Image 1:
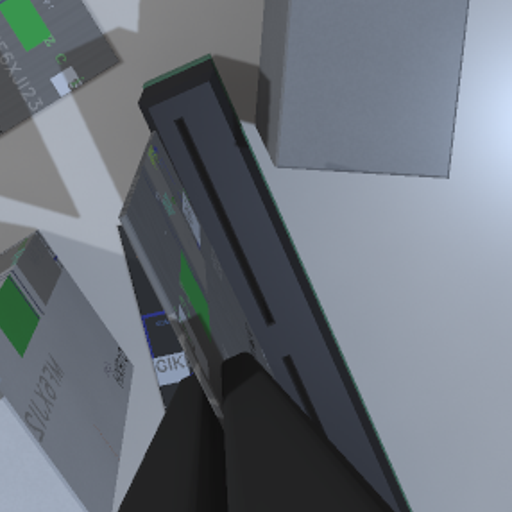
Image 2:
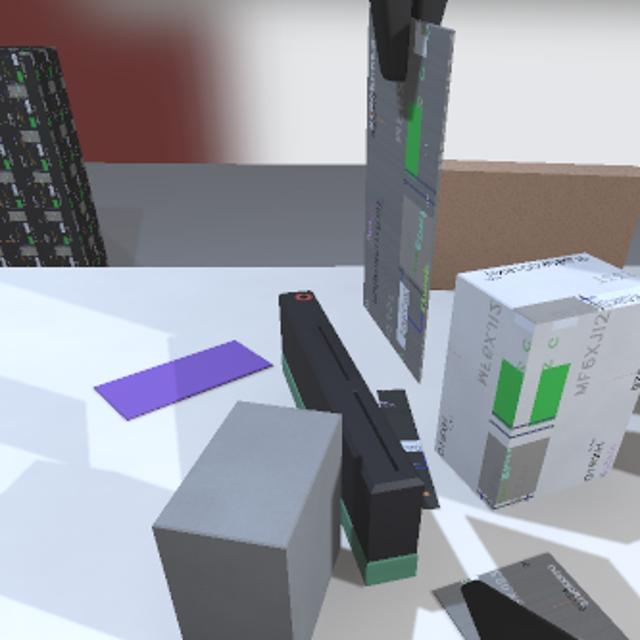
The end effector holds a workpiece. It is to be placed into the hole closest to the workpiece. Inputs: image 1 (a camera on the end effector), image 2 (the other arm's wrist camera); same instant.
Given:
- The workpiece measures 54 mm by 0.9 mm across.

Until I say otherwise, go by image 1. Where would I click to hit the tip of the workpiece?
(213, 254)
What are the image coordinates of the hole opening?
(225, 223)
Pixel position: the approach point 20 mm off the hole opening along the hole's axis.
(229, 247)
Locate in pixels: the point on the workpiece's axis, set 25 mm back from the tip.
(217, 288)
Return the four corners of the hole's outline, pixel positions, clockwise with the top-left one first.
(177, 125), (183, 122), (272, 319), (266, 321)
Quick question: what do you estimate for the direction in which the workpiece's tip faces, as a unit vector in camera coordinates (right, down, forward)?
[0.02, -0.12, 0.99]
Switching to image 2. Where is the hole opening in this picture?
(374, 427)
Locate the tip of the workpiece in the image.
(389, 340)
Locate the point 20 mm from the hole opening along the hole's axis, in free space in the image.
(376, 381)
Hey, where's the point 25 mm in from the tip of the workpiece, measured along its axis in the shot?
(393, 267)
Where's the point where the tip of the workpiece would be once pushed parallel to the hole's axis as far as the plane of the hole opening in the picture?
(383, 433)
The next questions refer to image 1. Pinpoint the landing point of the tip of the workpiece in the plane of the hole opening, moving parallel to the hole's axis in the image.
(209, 209)
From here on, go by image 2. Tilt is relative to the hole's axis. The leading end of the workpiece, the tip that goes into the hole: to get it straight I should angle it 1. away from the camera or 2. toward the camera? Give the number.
2
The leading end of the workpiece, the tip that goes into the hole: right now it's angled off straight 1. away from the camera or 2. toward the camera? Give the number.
1
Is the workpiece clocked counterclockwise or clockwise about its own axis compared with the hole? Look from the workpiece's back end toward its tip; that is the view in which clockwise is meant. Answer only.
counterclockwise
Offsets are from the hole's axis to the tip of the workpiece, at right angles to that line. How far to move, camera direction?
3.8 mm away from the camera.
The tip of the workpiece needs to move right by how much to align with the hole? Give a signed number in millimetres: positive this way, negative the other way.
-3.6
